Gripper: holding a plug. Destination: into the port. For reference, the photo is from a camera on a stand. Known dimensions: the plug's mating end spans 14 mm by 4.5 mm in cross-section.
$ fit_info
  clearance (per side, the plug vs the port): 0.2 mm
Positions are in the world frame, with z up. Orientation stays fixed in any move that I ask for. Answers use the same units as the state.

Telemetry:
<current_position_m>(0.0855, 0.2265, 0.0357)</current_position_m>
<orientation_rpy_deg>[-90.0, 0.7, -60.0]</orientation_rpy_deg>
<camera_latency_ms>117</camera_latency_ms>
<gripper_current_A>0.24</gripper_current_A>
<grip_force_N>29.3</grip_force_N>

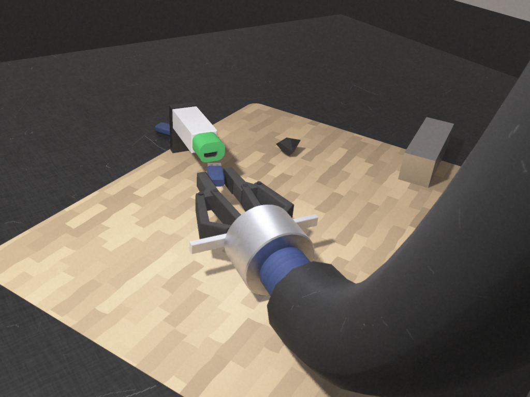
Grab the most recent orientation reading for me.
[-90.0, 0.7, -60.0]
